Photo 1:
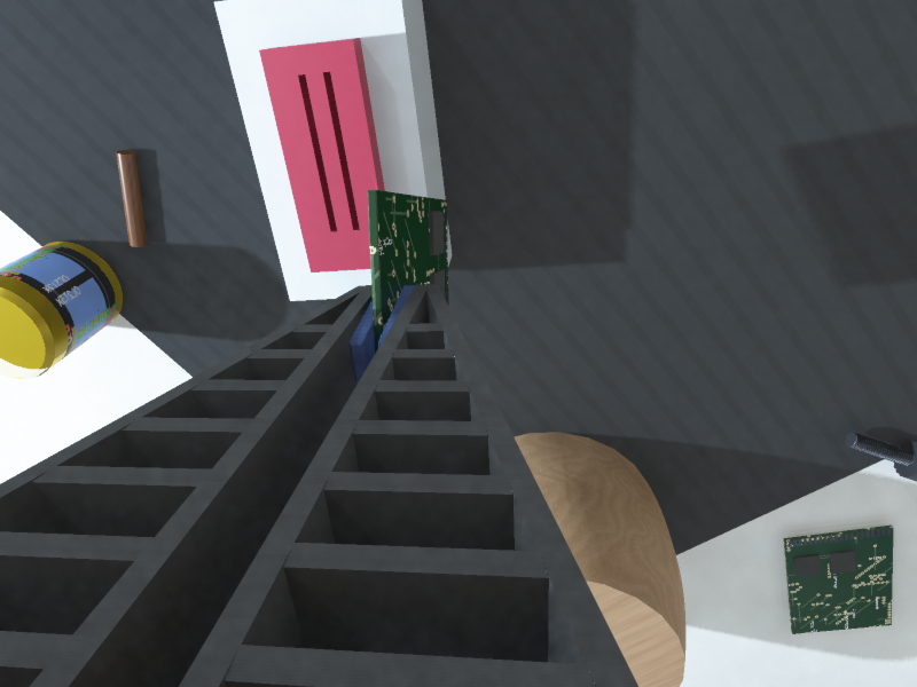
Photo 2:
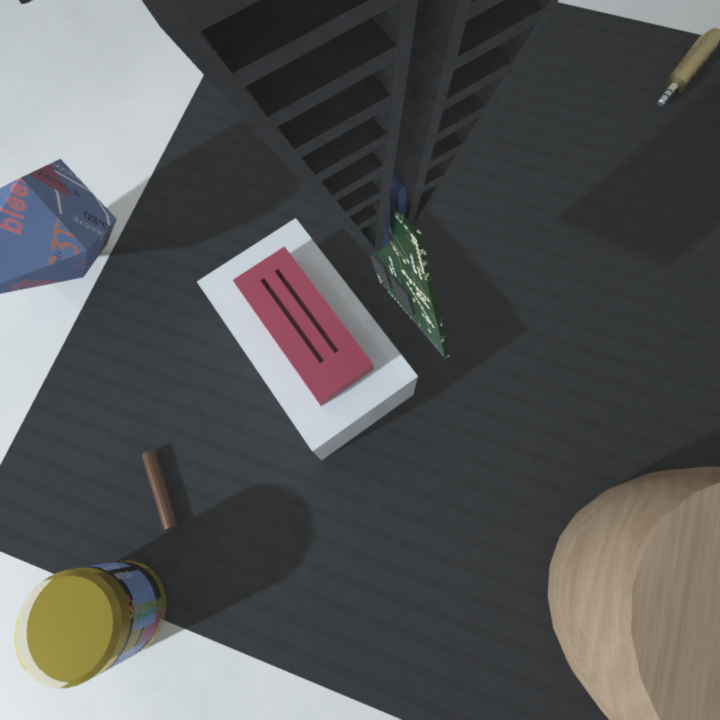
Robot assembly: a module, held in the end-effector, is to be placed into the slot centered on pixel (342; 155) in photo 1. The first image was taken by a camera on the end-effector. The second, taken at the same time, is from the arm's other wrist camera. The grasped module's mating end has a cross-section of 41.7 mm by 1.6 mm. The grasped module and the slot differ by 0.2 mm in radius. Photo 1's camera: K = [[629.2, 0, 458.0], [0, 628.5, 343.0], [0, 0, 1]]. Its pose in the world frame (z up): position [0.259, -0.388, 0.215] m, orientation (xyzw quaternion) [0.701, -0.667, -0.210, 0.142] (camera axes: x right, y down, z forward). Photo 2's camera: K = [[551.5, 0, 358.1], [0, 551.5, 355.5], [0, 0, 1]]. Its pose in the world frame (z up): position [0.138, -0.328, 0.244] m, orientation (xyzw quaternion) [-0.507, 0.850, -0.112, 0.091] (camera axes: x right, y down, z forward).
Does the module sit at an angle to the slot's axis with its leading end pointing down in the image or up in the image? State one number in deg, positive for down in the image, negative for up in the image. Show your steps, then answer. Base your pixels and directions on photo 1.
Leading end at [445, 280]
50 mm back along its center line: [394, 306]
If it were straight, that would be at [414, 380]
The difference has a component of 67.5 px up in the image
At about 4.56 px/mm, that's 67.5 / 4.56 = 14.8 mm
Its rear end leans asin(14.8 / 50) = 17° that way, so its leading end points down in the image
Answer: 17
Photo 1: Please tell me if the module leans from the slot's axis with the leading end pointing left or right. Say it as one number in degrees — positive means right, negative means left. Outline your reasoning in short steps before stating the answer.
Leading end at [445, 280]
50 mm back along its center line: [394, 306]
If it were straight, that would be at [414, 380]
The difference has a component of 18.5 px left
At about 5.14 px/mm, that's 18.5 / 5.14 = 3.6 mm
Its rear end leans asin(3.6 / 50) = 4° that way, so its leading end points right
Answer: 4
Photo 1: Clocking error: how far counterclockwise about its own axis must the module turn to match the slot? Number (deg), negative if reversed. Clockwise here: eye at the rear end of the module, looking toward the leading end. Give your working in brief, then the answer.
Across its leading end, its midline runs from [443, 201] to [447, 356]
Matched to the slot, that would run from [440, 201] to [450, 356]
So it's rolled about 3° clockwise
Answer: 3
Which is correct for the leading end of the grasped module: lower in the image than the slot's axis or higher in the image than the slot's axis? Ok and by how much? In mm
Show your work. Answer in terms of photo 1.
Leading end at [445, 280], slot at [342, 155]
Gap along the axis ≈ 17.0 mm
Pushed straight in, it lands at [452, 257]
Its miss has a component of 98.8 px down in the image
Scale that way ≈ 3.5 px/mm
Offset = 98.8 / 3.5 = 28.2 mm
Answer: lower, 28.2 mm
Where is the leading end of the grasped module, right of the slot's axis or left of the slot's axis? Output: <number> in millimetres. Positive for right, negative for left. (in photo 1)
30.0
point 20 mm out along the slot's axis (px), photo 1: [320, 173]
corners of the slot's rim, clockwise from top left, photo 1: [322, 72], [330, 71], [359, 229], [353, 230]
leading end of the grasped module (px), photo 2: [412, 317]
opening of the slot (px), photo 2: [305, 309]
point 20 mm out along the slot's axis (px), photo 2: [298, 289]
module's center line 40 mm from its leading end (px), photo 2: [389, 242]
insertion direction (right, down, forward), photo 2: [0.04, 0.28, 0.96]
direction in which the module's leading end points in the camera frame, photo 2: [0.25, 0.48, 0.84]
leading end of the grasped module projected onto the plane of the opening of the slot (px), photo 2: [410, 332]
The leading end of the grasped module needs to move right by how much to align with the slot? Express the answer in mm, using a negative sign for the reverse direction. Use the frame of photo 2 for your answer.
-38.5
